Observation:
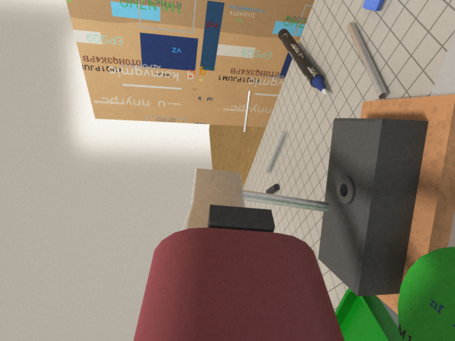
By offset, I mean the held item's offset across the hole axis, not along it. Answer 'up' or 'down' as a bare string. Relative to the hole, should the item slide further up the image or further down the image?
up

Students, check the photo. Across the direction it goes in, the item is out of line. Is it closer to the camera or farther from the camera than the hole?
Farther

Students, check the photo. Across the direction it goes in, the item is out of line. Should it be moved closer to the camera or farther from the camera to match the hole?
Closer

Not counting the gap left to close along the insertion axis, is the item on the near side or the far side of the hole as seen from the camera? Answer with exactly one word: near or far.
far

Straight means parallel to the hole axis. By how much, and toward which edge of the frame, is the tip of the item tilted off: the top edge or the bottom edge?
8° toward the bottom edge

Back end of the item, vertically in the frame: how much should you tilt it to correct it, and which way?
8°, down
